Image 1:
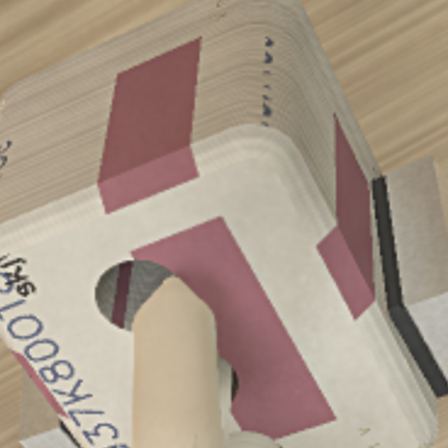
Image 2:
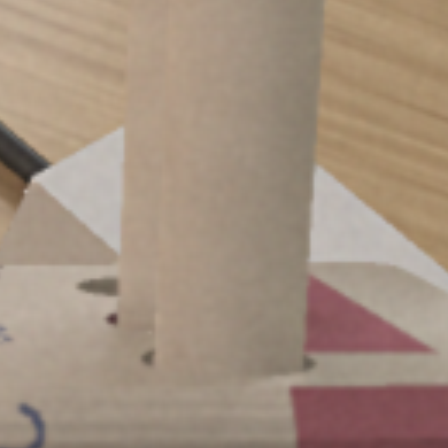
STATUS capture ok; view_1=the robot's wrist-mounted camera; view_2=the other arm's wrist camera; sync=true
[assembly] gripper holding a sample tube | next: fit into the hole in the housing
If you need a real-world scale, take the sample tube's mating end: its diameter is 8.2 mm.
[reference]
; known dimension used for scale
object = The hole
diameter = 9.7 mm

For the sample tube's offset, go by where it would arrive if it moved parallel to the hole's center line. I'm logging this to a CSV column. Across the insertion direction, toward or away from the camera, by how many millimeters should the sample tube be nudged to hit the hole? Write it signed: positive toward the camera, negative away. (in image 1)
-4.9
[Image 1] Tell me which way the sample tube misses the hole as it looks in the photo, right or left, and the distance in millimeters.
Right, 3.3 millimeters
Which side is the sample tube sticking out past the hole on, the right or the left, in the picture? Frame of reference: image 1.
right
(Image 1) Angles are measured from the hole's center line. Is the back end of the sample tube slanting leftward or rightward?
It slants rightward.
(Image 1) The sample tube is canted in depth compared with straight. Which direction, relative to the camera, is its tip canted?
Away from the camera
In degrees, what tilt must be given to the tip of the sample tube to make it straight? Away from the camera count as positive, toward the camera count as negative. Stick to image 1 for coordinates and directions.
-3.1°
